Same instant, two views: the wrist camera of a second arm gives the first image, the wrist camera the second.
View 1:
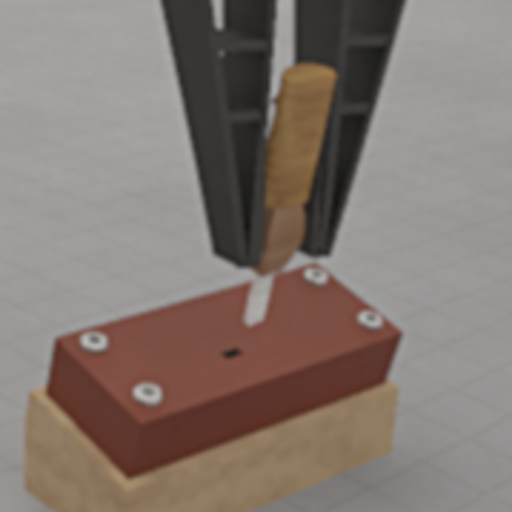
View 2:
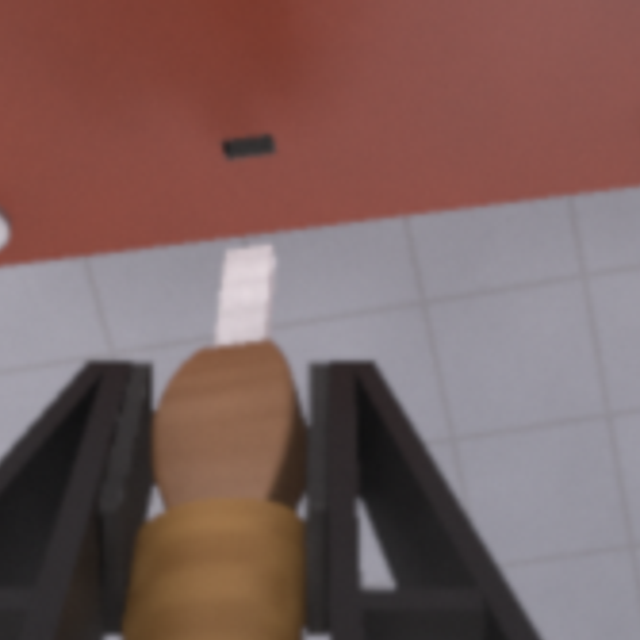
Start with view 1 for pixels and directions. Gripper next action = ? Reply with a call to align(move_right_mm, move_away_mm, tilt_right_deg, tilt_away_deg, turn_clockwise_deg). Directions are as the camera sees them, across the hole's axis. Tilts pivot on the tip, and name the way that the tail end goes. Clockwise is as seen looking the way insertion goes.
align(-2.4, 2.0, 2, 0, 2)
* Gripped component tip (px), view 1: x=253, y=320
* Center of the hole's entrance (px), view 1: x=231, y=353
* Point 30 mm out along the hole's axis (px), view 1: x=265, y=225
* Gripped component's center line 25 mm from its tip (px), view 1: x=278, y=210
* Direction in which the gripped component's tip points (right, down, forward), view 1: [-0.08, 0.77, 0.63]
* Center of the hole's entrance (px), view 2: x=249, y=147
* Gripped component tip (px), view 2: x=251, y=254
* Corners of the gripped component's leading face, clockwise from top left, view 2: x=226, y=251, x=271, y=244, x=275, y=258, x=230, y=264
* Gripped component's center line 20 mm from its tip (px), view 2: x=231, y=445
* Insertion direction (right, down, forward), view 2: [0.00, -0.53, 0.85]
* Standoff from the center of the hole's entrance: 1.02 cm
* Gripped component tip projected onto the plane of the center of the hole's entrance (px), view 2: x=255, y=175
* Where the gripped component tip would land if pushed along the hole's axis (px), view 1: x=241, y=362
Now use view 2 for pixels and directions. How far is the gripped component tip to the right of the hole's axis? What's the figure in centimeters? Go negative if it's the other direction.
0.07
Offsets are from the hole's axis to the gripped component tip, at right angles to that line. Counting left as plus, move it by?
0.7 mm
